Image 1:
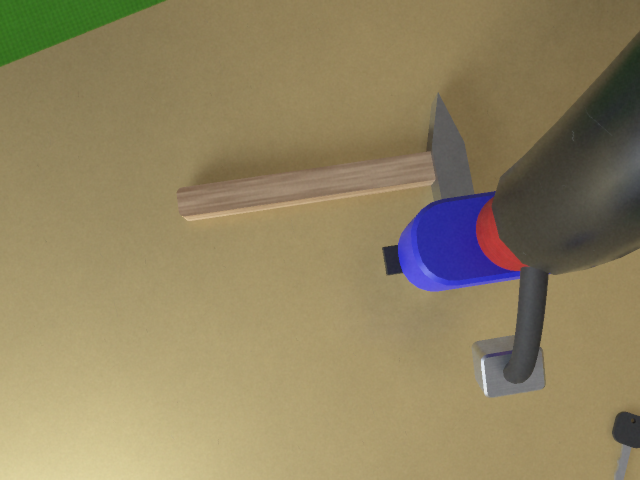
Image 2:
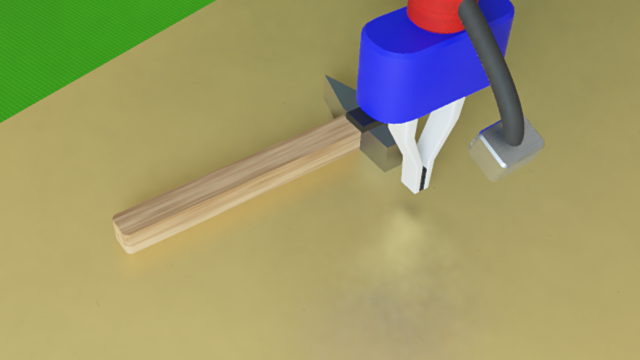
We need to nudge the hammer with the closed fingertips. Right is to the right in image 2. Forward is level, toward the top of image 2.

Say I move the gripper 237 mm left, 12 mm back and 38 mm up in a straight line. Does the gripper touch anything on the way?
No
